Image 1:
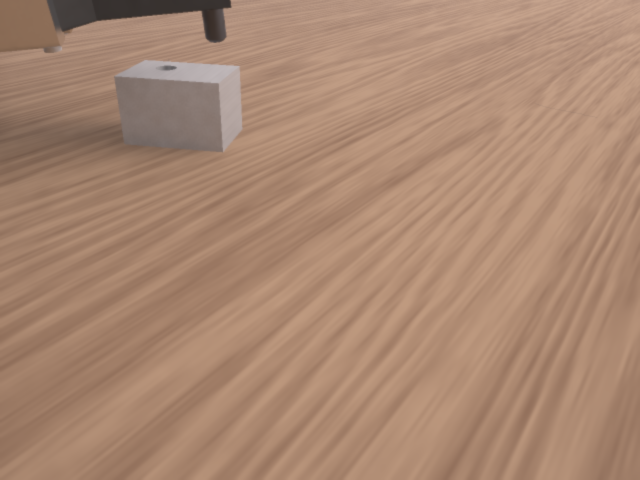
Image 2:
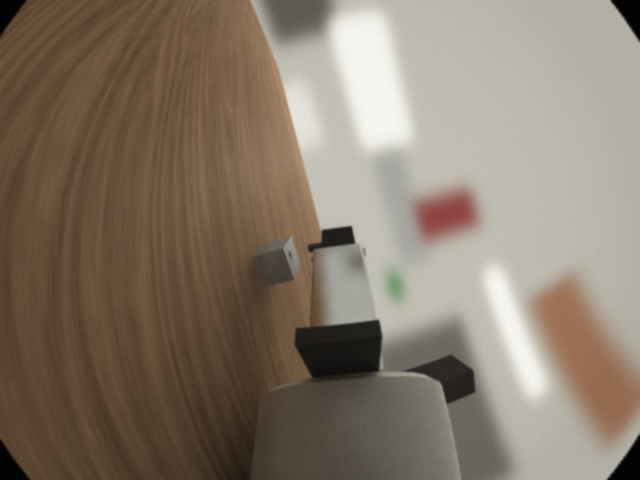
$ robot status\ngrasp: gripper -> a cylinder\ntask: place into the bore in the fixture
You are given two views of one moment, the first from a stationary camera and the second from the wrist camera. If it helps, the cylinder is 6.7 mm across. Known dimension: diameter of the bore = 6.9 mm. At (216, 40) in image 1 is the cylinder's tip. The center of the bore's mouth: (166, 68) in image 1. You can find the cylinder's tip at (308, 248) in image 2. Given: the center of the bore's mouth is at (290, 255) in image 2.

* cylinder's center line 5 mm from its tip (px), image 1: (214, 24)
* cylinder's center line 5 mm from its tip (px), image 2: (314, 247)
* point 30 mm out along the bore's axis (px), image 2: (331, 244)
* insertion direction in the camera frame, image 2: [-0.96, 0.27, 0.10]
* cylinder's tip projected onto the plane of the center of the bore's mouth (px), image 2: (295, 251)
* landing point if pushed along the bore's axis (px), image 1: (218, 74)
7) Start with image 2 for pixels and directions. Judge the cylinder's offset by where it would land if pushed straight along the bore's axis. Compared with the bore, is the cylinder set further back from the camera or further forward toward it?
Further back
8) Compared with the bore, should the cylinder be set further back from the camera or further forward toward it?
Further forward
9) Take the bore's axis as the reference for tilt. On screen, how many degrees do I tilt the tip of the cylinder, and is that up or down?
8°, down
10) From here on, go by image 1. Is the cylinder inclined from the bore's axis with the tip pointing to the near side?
no
